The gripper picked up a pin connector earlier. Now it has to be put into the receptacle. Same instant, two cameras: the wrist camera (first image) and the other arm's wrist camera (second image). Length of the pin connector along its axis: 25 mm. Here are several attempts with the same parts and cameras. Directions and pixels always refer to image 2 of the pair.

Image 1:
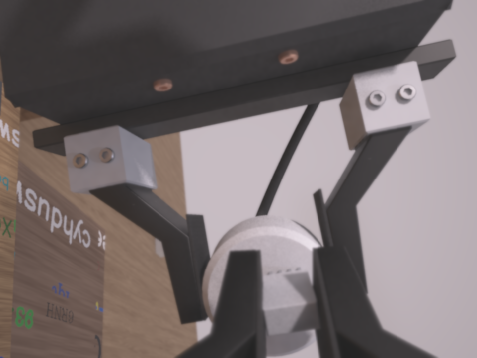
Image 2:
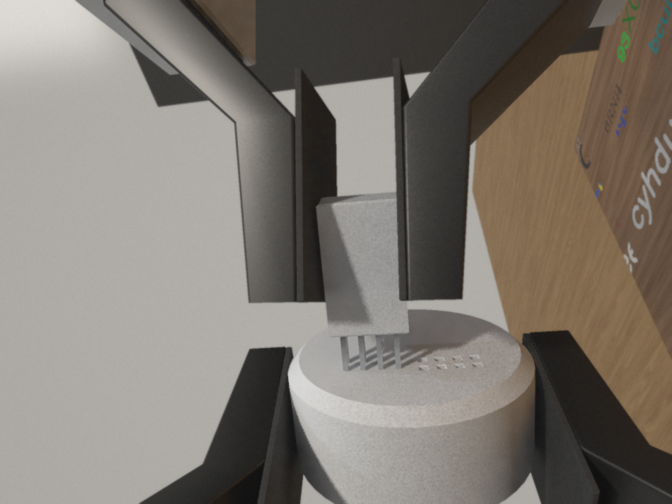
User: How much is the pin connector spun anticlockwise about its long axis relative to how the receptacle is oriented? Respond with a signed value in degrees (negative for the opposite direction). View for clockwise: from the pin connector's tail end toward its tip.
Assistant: -0.9

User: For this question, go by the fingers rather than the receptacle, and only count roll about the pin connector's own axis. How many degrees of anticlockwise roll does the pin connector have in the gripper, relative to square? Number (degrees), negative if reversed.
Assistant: 7.0

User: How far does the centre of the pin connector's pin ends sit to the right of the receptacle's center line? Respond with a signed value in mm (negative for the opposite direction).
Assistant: -11.2

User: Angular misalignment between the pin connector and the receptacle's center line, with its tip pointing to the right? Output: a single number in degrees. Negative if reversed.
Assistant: 0.0

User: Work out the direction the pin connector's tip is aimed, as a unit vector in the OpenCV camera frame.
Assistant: [0.09, 0.96, 0.25]

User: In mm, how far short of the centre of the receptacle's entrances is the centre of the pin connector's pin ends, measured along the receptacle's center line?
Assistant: 0.1 mm

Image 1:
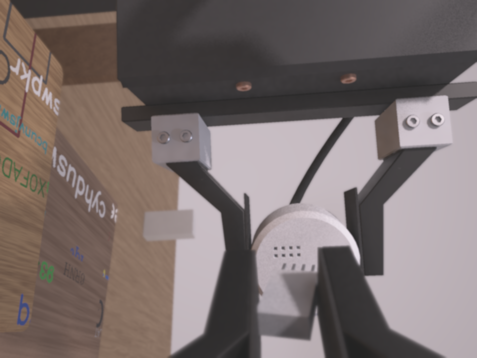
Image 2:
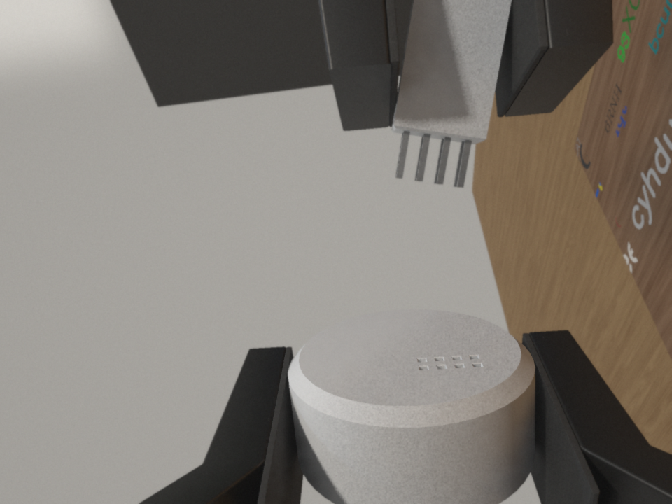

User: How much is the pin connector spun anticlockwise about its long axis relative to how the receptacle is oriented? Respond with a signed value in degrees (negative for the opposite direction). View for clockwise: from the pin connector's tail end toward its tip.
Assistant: 0.0

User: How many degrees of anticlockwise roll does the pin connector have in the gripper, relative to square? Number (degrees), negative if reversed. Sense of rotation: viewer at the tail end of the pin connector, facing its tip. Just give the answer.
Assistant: 0.9

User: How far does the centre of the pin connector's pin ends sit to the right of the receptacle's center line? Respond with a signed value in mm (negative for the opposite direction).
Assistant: -1.7

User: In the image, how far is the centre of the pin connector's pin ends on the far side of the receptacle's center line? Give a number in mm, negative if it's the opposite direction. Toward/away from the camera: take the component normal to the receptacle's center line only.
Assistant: -3.7

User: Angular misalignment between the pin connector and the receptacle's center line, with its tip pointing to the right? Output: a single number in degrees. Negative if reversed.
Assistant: -12.2

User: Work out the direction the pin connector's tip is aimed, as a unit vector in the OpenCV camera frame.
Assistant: [-0.15, 0.98, 0.13]

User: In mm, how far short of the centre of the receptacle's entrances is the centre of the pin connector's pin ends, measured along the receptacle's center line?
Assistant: 26.8 mm

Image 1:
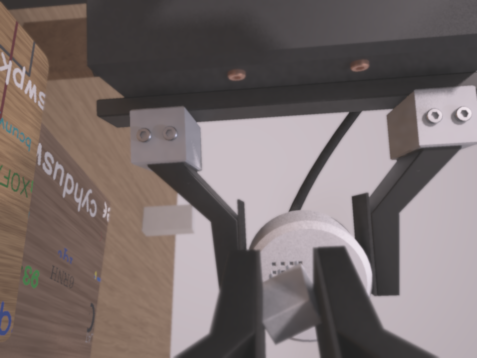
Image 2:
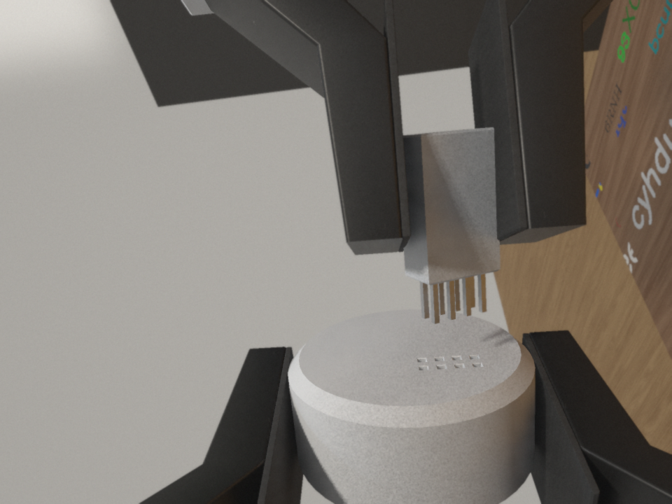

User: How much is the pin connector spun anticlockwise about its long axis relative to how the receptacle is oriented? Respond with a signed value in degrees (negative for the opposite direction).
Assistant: 26.3

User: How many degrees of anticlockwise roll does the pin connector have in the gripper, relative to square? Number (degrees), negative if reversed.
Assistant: 26.3

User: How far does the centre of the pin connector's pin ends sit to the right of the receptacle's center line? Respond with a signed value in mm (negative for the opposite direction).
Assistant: 1.0

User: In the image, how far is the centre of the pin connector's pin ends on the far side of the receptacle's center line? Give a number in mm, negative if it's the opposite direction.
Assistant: -1.7

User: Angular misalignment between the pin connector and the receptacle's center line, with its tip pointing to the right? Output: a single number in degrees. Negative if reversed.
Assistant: 0.4

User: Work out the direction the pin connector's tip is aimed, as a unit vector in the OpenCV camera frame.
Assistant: [0.09, 0.97, 0.21]

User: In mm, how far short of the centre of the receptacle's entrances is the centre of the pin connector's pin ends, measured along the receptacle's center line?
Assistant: 8.1 mm

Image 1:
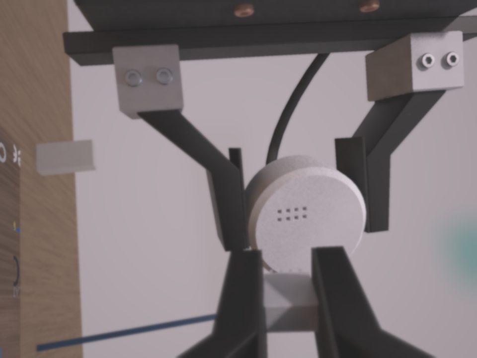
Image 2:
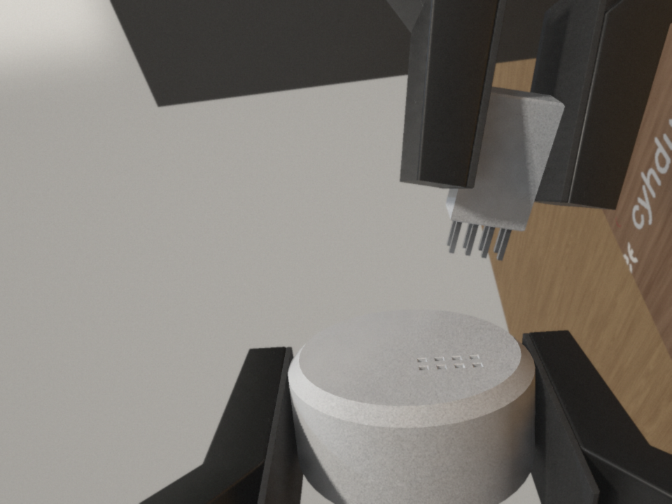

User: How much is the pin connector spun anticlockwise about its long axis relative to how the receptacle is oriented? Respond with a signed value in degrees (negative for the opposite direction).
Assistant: 0.3

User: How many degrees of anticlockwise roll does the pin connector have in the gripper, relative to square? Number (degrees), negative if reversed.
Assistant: 0.0

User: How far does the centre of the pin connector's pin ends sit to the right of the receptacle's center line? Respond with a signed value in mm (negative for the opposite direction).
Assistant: 4.2

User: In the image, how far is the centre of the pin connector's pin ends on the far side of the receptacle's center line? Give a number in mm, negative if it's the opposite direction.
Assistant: 12.2

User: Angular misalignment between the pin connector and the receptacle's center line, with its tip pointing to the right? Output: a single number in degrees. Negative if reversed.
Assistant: -15.1

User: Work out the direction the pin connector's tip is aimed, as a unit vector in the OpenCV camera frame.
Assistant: [-0.14, 0.88, 0.45]

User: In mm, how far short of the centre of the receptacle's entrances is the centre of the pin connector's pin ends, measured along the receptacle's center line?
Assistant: 13.1 mm

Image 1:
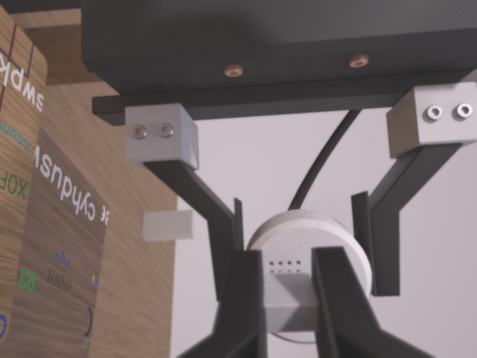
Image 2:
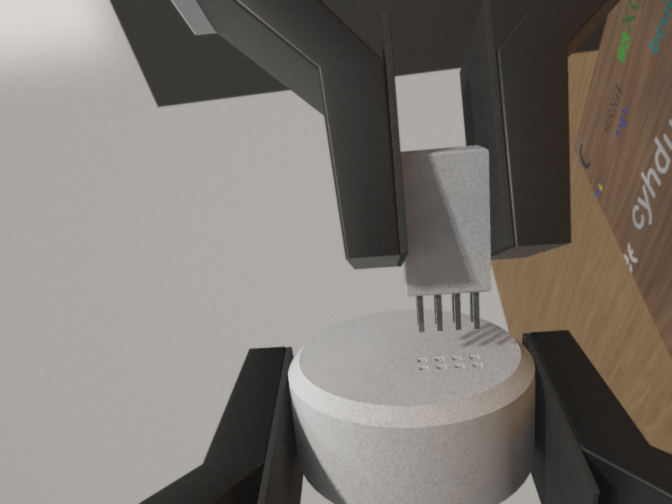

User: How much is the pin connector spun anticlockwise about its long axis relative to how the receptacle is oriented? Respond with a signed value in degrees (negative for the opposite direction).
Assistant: 0.0

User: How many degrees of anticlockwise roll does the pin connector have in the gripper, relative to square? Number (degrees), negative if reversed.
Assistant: 0.0

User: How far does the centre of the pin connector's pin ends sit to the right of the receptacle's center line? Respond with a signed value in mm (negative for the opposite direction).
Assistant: 0.0

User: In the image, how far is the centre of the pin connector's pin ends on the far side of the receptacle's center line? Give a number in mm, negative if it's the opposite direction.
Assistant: 0.0

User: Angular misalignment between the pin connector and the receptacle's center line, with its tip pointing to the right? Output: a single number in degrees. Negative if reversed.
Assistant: 0.0

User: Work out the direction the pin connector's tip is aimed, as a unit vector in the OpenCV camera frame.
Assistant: [0.09, 0.96, 0.25]

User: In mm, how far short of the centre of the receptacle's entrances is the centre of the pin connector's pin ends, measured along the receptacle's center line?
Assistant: 5.7 mm
